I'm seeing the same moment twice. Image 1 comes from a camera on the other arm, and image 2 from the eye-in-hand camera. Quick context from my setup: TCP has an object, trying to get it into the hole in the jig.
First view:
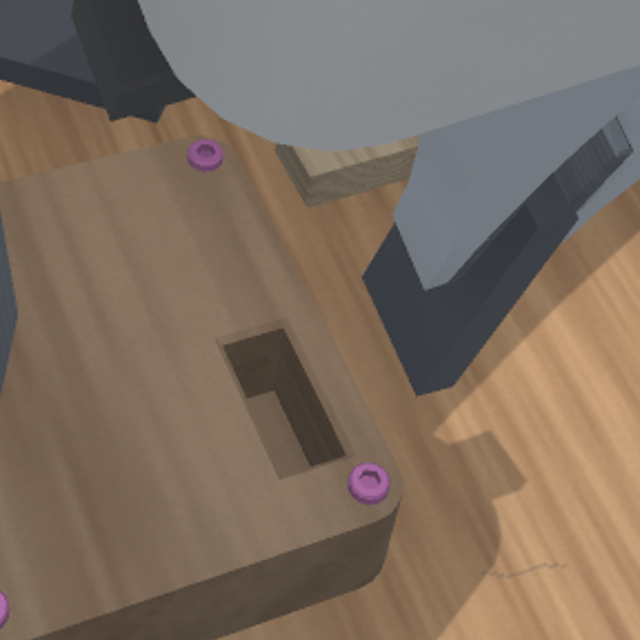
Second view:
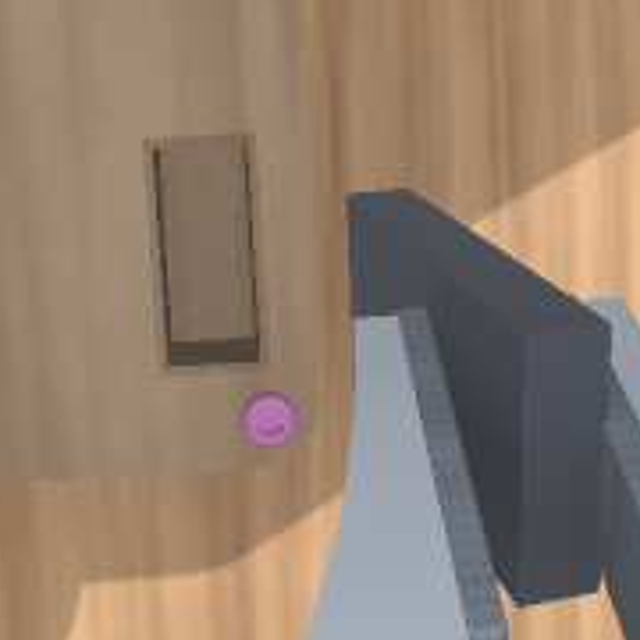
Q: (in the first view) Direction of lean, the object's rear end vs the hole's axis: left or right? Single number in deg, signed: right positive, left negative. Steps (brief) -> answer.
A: Tip at (406, 331)
10 mm back along its center line: (429, 296)
If it were straight, that would be at (416, 289)
The difference has a component of 14.4 px right
At about 7.06 px/mm, that's 14.4 / 7.06 = 2.0 mm
Its rear end leans asin(2.0 / 10) = 12° that way, so its tip points left
Final answer: 12

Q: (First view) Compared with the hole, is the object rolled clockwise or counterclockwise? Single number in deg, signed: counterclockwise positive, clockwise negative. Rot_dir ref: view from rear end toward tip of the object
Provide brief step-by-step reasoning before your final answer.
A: Across its tip, its midline runs from (379, 273) to (434, 391)
Matched to the hole, that would run from (380, 273) to (433, 392)
So it's rolled about 1° counterclockwise
Final answer: 1

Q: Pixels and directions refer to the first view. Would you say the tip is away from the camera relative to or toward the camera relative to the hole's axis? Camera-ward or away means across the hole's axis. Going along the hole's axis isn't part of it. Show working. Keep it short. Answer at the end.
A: Tip at (406, 331), hole at (283, 395)
Gap along the axis ≈ 12.7 mm
Pushed straight in, it lands at (394, 381)
Its miss has a component of 36.9 px away from the camera
Scale that way ≈ 5.55 px/mm
Offset = 36.9 / 5.55 = 6.6 mm
Final answer: away

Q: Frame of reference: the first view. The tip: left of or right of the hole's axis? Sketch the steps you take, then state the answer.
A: Tip at (406, 331), hole at (283, 395)
Gap along the axis ≈ 12.7 mm
Pushed straight in, it lands at (394, 381)
Its miss has a component of 106.2 px right
Scale that way ≈ 6.65 px/mm
Offset = 106.2 / 6.65 = 16.0 mm
Final answer: right

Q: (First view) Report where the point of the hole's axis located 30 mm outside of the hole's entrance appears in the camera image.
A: (303, 271)

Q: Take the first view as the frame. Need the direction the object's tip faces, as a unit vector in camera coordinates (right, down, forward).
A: [-0.28, 0.62, 0.73]

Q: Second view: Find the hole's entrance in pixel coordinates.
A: (206, 256)

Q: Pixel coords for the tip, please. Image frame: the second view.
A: (380, 289)

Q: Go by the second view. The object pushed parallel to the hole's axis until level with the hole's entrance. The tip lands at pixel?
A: (364, 275)

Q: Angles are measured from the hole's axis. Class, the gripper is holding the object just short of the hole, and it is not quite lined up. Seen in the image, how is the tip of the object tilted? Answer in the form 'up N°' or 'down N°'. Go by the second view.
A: up 9°
